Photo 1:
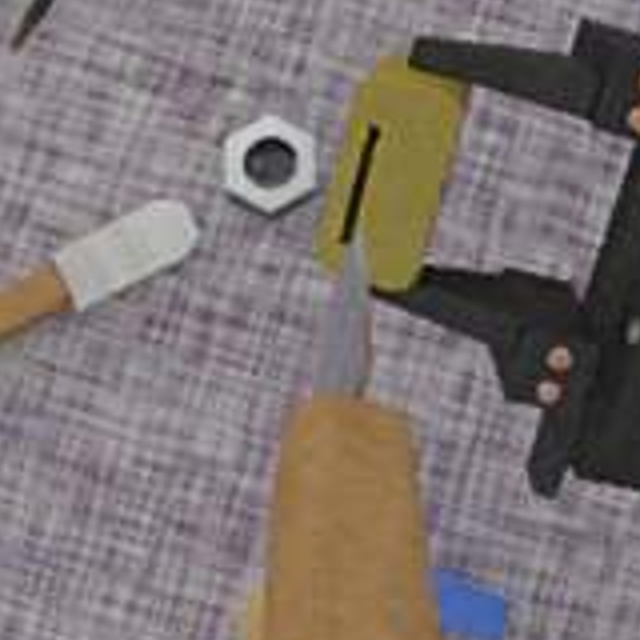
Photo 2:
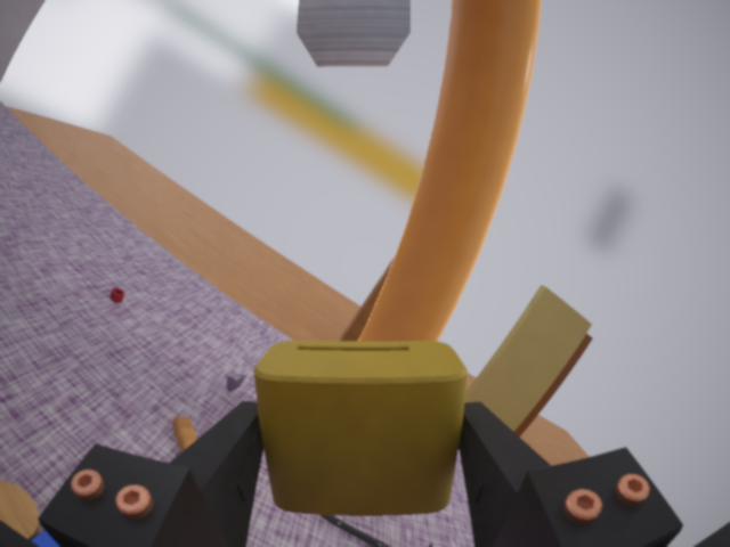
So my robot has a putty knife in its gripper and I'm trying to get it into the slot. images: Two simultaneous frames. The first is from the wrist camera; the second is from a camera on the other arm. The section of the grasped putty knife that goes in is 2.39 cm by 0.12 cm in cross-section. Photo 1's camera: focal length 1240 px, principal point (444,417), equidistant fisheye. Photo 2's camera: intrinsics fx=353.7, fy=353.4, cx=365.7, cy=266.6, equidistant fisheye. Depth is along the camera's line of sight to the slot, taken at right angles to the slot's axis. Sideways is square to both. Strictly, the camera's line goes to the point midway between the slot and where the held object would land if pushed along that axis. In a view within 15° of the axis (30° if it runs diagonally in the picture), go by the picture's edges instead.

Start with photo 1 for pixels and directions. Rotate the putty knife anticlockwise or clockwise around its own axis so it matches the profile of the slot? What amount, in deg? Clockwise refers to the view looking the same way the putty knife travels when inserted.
1.2° anticlockwise
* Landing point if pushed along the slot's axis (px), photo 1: (382,192)
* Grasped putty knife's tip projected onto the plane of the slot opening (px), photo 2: (352,356)

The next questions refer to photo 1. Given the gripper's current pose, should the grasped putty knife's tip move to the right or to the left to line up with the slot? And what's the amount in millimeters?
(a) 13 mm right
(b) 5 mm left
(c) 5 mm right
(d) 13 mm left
b

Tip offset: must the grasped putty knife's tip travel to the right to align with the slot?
No

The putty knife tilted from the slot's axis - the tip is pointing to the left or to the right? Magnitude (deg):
8.6° left
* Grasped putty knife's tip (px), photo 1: (336,293)
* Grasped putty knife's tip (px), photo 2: (352,66)
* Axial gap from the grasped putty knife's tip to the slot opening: 60 mm
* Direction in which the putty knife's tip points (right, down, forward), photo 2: [-0.02, 0.96, 0.28]
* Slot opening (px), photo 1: (359,187)
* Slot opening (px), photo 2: (352,348)
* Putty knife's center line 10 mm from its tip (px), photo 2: (353,23)

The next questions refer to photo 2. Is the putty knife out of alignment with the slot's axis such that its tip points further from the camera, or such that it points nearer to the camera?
Further

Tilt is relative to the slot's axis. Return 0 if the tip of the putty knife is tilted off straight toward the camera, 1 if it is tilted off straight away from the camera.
1
